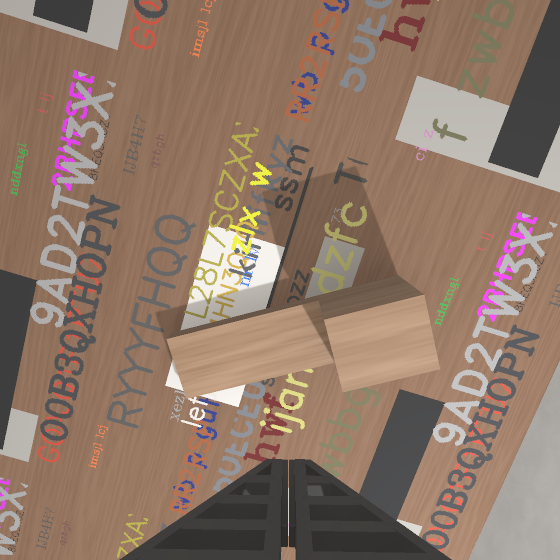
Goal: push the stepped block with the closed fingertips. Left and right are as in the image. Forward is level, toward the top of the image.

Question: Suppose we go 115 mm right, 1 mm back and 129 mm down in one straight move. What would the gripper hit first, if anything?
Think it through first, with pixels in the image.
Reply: Path of the gripper's tip: (288, 468) to (505, 322)
Height above the table: 153 mm to 23 mm
Nothing is in the way.
Answer: Nothing
